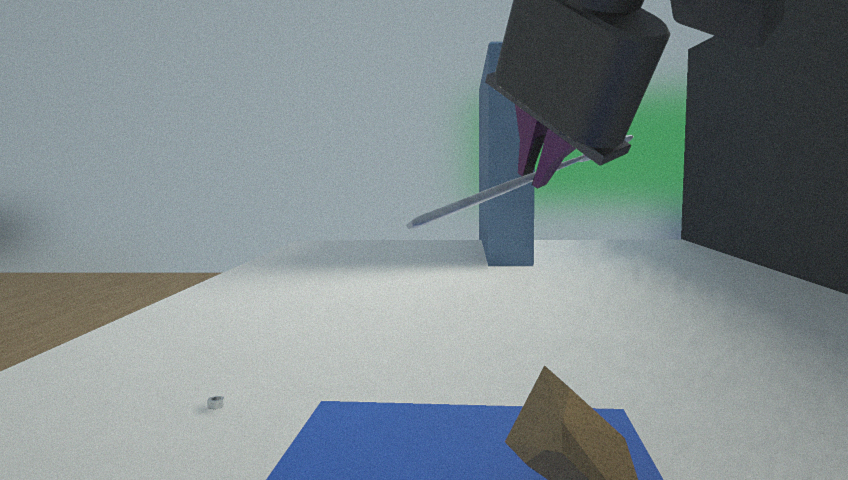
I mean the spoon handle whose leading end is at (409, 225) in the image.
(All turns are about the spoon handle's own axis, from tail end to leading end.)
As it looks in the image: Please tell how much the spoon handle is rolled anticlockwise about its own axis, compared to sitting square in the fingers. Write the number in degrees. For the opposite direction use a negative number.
-31

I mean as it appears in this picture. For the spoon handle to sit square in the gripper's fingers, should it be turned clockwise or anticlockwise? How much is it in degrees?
anticlockwise, 31°

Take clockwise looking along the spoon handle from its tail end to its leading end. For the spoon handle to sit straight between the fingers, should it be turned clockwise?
yes
